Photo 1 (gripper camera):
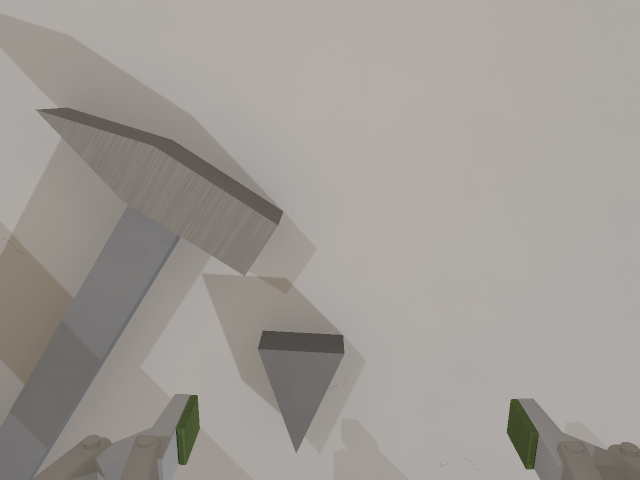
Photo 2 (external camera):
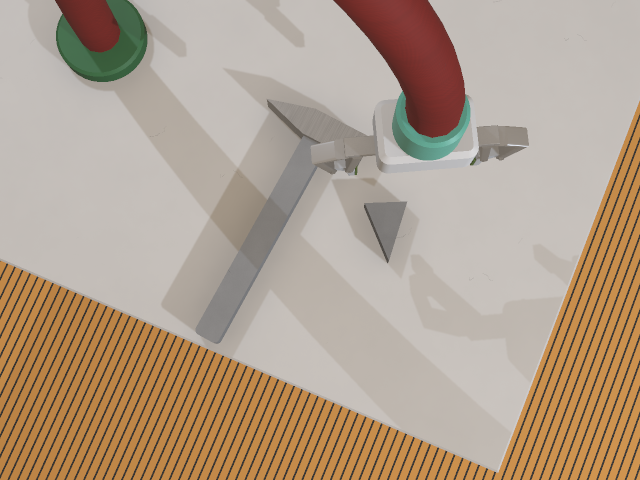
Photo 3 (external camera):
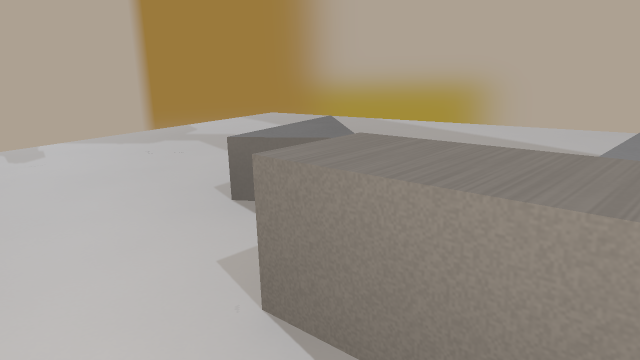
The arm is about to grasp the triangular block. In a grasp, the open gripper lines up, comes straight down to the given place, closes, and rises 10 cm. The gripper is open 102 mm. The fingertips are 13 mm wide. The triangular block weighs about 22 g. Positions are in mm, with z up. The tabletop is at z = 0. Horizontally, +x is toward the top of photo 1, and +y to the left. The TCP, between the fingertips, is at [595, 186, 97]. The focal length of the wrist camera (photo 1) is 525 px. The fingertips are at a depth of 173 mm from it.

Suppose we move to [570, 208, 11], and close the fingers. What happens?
It's held firmly, and lifts cleanly.
